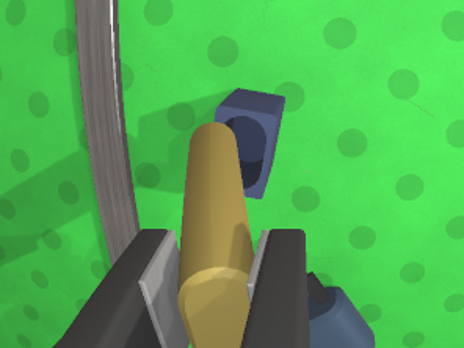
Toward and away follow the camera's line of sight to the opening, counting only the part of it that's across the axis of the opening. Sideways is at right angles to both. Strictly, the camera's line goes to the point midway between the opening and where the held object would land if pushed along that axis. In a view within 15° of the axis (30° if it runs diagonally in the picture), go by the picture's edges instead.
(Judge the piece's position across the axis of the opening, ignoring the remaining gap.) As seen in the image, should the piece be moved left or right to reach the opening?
Right
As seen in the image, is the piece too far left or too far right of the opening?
Too far left
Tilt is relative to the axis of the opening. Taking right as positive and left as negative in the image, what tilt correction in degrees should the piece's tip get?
14°
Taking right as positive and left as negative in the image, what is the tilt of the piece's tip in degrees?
-14°
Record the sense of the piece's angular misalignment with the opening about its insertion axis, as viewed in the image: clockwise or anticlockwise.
anticlockwise
